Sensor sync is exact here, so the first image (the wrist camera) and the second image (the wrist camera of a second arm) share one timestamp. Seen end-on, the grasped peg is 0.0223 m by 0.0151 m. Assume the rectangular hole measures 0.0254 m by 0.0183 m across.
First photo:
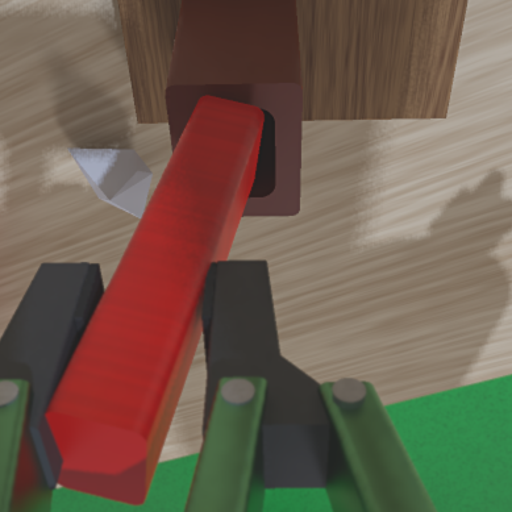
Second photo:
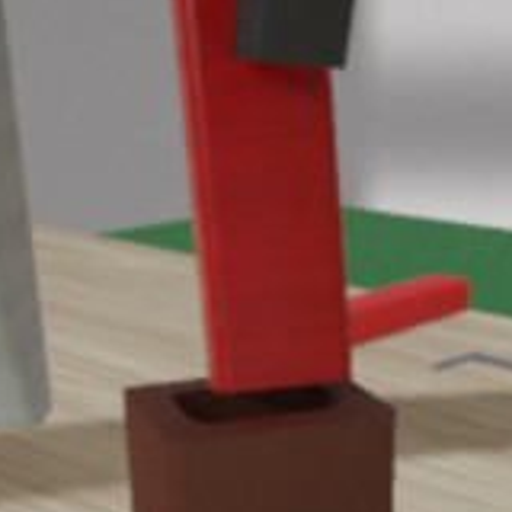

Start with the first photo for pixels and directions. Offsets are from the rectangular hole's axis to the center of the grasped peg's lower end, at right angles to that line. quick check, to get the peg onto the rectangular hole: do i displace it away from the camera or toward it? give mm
away from the camera, 4.8 mm

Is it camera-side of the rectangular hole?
Yes.

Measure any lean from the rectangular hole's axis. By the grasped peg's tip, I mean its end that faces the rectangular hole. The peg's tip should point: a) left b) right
a

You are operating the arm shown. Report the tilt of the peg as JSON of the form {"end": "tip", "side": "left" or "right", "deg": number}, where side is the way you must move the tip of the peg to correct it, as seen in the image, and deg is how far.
{"end": "tip", "side": "left", "deg": 11.1}

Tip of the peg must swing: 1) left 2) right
1

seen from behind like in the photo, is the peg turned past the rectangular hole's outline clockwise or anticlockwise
clockwise

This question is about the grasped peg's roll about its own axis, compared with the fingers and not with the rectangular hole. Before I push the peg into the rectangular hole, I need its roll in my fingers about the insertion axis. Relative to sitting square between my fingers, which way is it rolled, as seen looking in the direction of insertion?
Clockwise

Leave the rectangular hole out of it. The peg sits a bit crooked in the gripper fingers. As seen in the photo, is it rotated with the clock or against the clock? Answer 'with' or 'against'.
with

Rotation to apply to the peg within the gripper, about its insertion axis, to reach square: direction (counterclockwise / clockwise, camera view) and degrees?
counterclockwise, 9.0°

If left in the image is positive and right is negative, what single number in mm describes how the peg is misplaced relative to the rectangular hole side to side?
+2.5 mm

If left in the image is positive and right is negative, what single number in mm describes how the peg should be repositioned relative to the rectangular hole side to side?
-2.5 mm
